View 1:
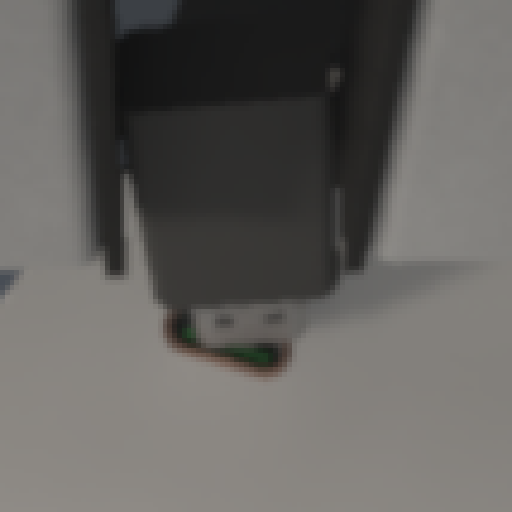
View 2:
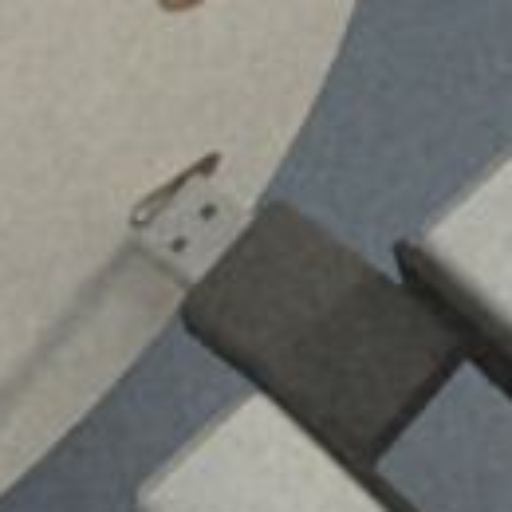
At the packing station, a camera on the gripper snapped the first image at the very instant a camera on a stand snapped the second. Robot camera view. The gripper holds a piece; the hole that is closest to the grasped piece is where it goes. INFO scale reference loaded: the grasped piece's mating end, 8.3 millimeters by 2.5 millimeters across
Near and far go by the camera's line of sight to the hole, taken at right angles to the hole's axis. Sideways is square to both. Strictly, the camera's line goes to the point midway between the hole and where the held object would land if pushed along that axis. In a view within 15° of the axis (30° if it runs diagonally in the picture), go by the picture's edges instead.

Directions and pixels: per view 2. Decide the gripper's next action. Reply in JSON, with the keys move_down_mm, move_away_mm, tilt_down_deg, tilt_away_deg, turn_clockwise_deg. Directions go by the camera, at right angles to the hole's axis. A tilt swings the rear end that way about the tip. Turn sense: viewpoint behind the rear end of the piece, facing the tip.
{"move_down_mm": -1.9, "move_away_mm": 0.0, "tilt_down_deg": 5, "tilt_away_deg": -4, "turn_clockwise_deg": 19}
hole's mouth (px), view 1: [227, 339]
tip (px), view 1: [251, 330]
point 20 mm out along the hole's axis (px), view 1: [236, 161]
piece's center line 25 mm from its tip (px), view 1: [224, 76]
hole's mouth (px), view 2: [174, 188]
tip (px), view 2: [164, 210]
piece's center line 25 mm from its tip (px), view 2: [405, 396]
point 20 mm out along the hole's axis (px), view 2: [347, 350]
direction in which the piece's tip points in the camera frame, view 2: [-0.71, -0.54, 0.46]
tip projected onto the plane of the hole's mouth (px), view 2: [159, 205]
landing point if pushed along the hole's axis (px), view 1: [251, 334]
